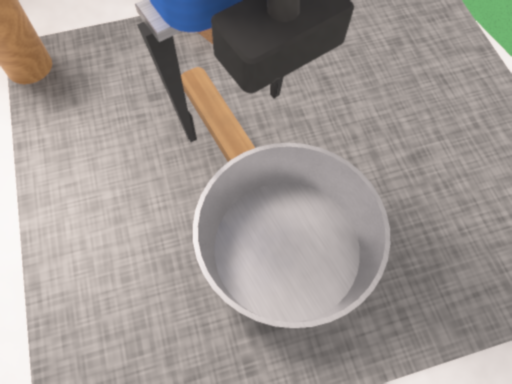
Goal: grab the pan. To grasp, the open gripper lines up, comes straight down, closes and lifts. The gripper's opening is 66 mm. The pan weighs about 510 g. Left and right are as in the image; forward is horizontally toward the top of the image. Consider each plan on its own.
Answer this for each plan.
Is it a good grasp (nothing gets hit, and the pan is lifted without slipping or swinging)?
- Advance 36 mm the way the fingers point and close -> No
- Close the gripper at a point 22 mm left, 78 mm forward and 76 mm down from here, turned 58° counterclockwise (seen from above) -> No
